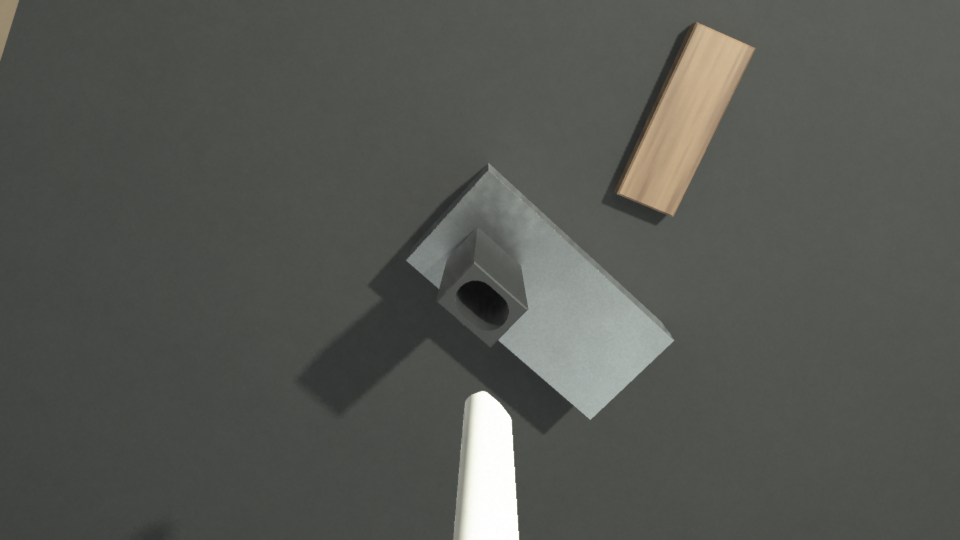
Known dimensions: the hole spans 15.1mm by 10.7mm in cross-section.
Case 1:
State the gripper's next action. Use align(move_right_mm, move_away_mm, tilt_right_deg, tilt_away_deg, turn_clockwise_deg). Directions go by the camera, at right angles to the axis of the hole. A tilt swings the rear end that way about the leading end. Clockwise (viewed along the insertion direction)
align(-1.9, 2.1, 0, 0, 0)

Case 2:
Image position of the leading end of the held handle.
(488, 403)

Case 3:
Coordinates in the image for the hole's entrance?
(482, 305)

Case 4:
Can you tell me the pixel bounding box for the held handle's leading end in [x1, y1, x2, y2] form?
[474, 391, 501, 415]

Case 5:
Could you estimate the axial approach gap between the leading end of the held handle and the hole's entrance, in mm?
60.5 mm

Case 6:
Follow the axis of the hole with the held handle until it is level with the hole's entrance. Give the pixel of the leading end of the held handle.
(489, 298)
